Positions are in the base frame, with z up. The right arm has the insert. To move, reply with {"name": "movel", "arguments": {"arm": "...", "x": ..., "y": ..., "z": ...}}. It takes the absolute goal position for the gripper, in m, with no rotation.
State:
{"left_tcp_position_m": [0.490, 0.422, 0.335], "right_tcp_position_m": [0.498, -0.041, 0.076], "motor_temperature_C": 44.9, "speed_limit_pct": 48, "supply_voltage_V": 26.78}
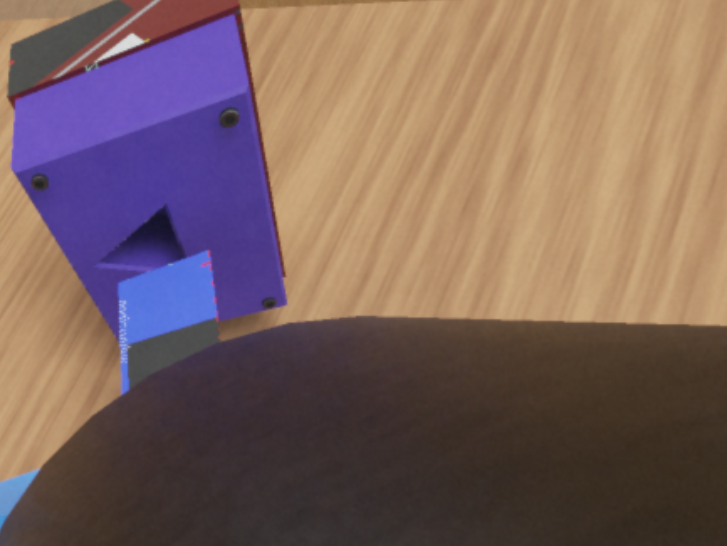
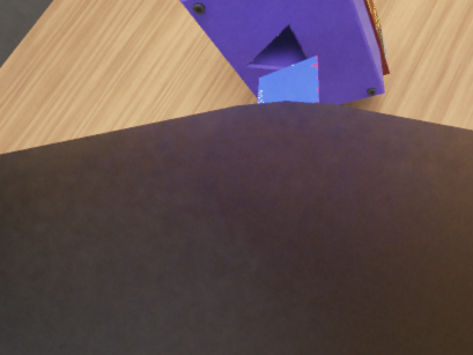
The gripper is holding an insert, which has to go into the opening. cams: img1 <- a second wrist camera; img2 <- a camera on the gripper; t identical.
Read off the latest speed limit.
48%
